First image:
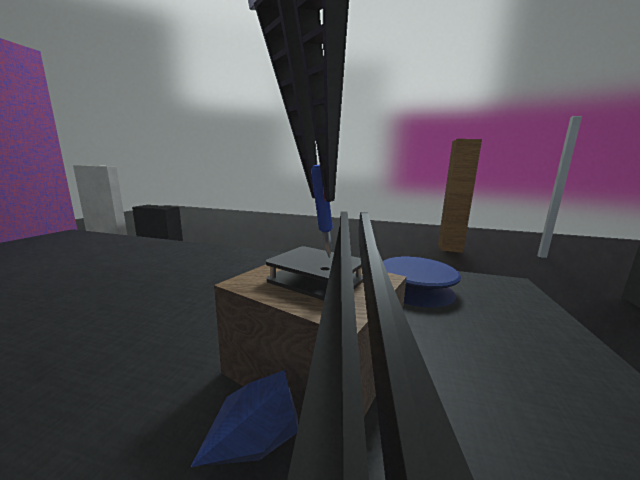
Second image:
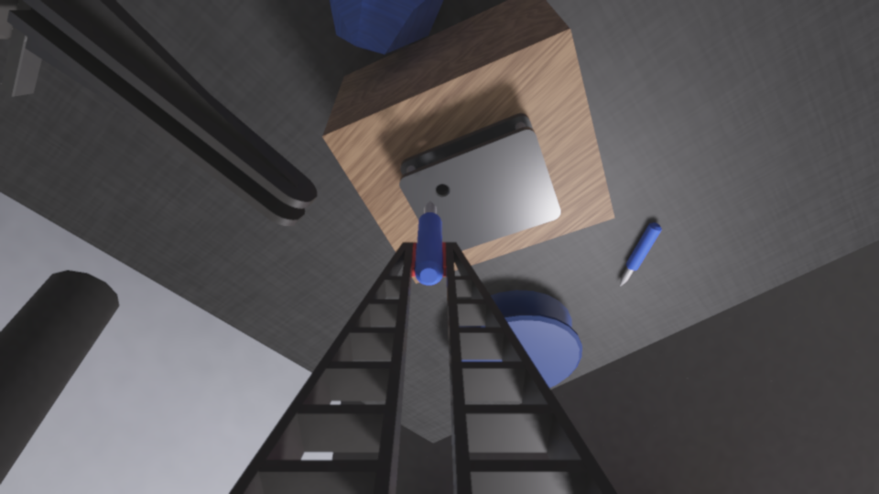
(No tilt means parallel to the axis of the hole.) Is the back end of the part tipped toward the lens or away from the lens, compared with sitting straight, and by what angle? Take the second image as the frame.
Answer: Toward the lens, 11°

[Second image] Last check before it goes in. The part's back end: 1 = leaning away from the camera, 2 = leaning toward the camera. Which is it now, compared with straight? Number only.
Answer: 2

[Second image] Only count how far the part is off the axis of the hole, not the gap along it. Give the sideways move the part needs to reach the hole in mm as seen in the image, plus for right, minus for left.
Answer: +6 mm

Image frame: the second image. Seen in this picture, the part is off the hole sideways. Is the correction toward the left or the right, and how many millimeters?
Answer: Toward the right, 6 mm
